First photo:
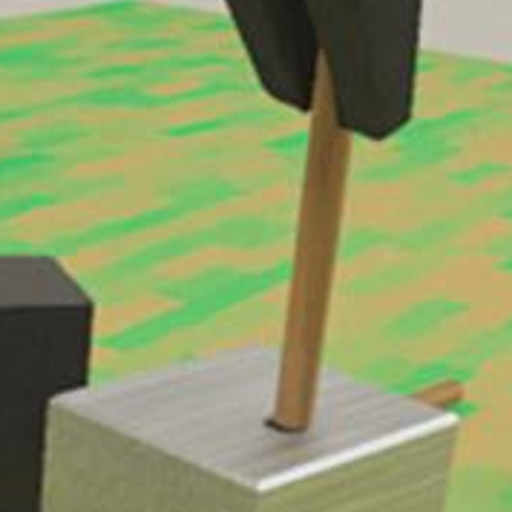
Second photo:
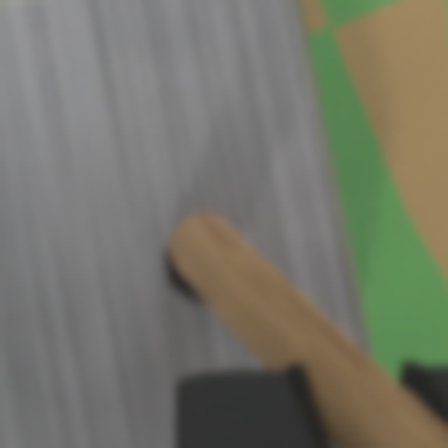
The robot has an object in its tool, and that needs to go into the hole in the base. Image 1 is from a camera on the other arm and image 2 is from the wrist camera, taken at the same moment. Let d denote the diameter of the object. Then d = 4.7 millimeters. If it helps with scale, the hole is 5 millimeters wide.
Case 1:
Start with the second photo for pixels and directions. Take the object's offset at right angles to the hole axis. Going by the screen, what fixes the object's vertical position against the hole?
Bring it lower

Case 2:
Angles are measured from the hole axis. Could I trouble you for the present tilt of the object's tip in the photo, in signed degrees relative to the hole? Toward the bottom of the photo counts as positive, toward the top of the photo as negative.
-8°

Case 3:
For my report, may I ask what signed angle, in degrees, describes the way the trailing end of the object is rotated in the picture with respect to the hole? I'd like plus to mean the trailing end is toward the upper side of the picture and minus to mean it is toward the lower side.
-8°

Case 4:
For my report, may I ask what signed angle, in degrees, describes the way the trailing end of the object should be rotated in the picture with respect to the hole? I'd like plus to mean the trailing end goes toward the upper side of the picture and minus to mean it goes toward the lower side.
+8°

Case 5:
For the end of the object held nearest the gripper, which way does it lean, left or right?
right
